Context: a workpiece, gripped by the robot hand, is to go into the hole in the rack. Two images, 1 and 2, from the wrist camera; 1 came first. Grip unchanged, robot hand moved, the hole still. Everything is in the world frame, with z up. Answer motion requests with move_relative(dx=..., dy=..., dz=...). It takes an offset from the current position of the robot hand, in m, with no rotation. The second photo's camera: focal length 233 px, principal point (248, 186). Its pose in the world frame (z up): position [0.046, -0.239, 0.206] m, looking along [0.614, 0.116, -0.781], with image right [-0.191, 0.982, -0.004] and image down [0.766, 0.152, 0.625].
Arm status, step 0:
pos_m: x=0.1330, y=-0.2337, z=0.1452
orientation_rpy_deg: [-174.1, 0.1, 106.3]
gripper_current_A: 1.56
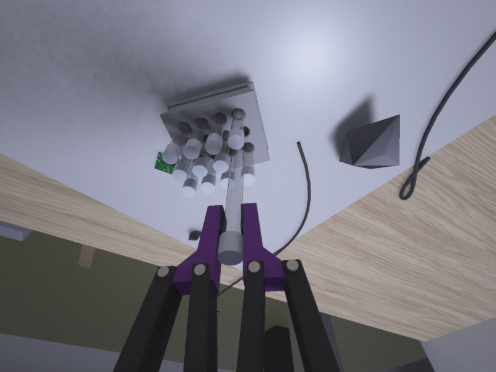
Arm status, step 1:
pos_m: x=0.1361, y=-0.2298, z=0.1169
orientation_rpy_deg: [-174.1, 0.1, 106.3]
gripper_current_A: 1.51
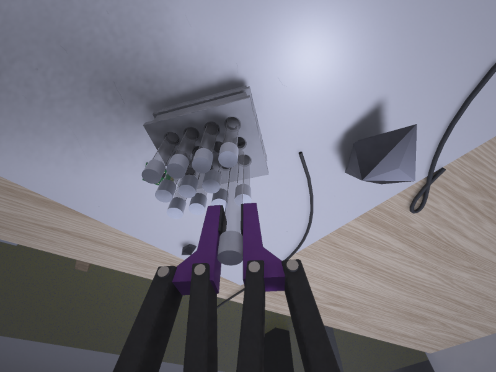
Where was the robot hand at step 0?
x=0.1330, y=-0.2337, z=0.1452

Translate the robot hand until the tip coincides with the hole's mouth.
move_relative(dx=0.0001, dy=0.0000, dz=-0.0161)

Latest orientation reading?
[-174.1, 0.1, 106.3]
